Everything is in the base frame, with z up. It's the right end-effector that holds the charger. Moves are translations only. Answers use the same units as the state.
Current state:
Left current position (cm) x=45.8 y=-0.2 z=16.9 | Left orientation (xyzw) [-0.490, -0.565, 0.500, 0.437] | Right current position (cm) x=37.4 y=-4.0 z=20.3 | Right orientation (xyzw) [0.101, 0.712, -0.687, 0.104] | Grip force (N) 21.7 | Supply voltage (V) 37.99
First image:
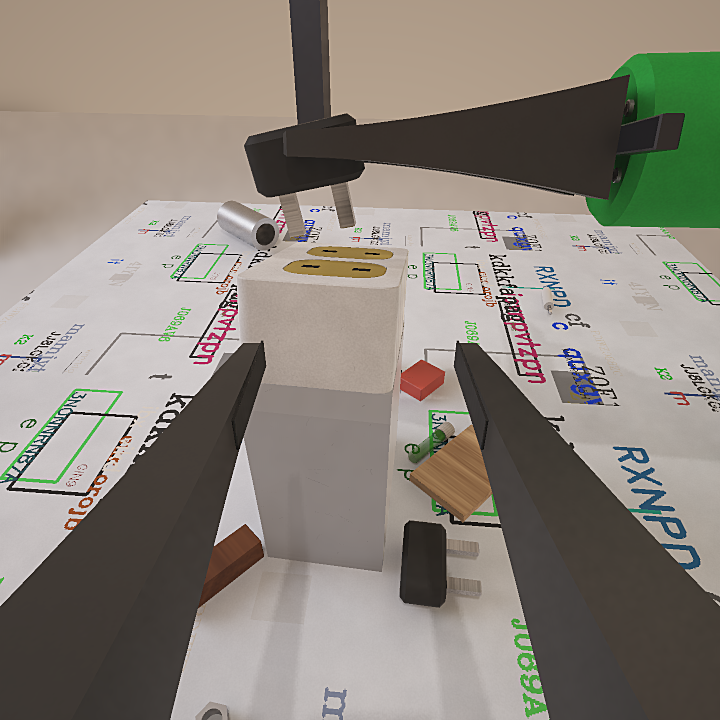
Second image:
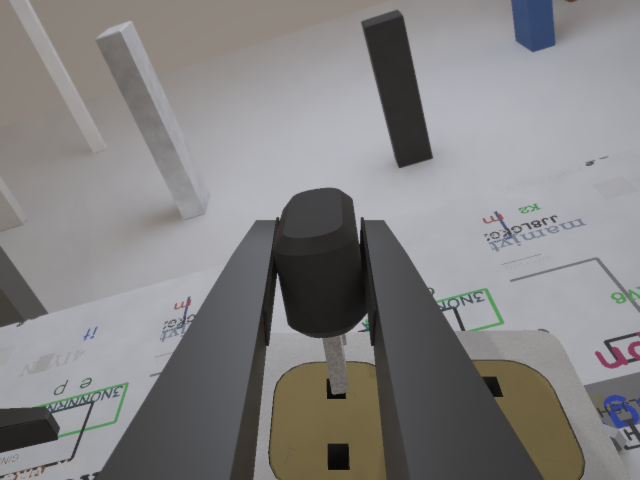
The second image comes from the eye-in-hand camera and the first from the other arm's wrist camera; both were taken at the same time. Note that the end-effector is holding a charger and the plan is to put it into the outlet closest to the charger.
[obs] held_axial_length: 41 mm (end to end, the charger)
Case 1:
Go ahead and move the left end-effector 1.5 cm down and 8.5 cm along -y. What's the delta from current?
x=0.0 y=-8.5 z=-1.5
